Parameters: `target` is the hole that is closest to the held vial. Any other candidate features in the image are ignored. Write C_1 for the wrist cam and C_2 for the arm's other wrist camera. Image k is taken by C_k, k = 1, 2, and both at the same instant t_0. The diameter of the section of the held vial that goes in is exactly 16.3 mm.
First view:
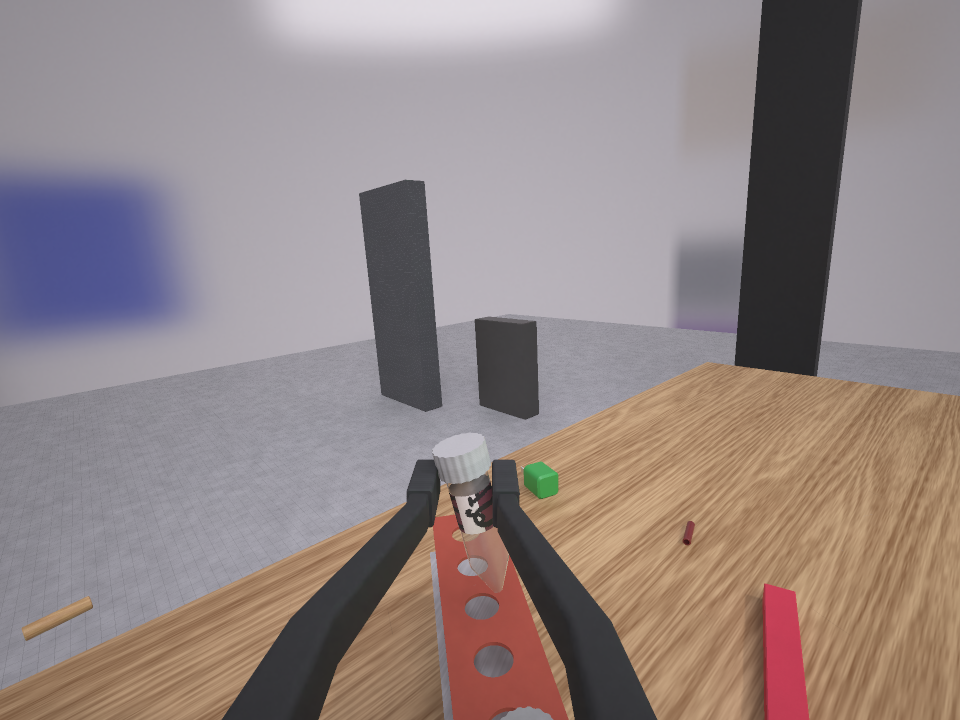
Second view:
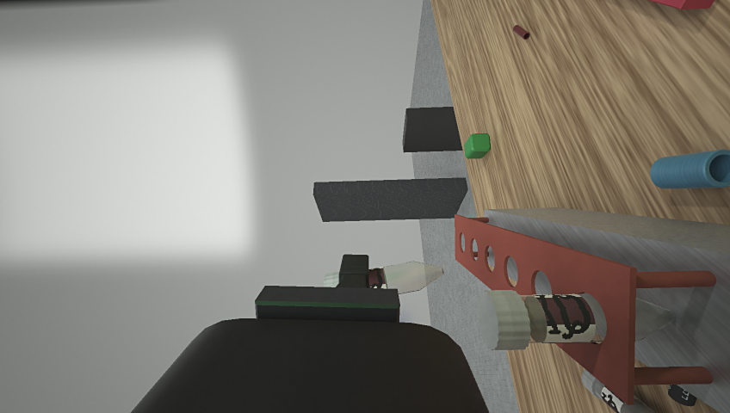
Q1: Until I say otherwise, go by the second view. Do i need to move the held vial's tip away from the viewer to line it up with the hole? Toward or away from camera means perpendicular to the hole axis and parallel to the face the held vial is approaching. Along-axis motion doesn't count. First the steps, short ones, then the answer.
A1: The second view: tip at (442, 270), hole at (510, 271)
The first view: tip at (497, 589), hole at (493, 658)
Let g be the gap along the axis, d the offset away from the second view's camera, and s the offset downward in the second view
s ≈ -1.3 mm
In the second view it looks 33.6 mm out along the axis: 0.92 g + 0.39 d = 33.6
In the first view it looks 3.4 mm across the axis (right is positive): -0.4 d - 0.92 s = 3.4
Solving: g = 38.9 mm, d = -5.5 mm
So: Yes

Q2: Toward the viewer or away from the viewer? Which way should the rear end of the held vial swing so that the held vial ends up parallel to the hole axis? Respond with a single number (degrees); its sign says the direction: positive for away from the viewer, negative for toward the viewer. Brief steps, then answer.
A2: If it were straight, the held vial would be seen about 78° from end-on
It's seen about 83° from end-on
Its rear end leans 83 - 78 = 5° away from the viewer, so its tip points toward the viewer
So: -5

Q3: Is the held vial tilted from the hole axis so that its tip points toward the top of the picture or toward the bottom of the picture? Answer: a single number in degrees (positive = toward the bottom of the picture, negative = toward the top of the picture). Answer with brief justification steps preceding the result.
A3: Tip at (442, 270)
30 mm back along its center line: (389, 280)
If it were straight, that would be at (388, 271)
The difference has a component of 9.0 px toward the bottom of the picture
At about 1.85 px/mm, that's 9.0 / 1.85 = 4.9 mm
Its rear end leans asin(4.9 / 30) = 9° that way, so its tip points toward the top of the picture
So: -9
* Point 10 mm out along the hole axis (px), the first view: (492, 639)
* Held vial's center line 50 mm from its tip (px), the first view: (467, 479)
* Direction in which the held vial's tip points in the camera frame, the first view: [0.24, 0.95, 0.22]
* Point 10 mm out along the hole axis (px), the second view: (492, 271)
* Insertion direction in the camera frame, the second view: [1.00, -0.03, -0.02]
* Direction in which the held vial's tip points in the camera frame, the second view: [0.98, -0.20, -0.07]
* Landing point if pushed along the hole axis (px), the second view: (514, 268)
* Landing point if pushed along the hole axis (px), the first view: (502, 667)
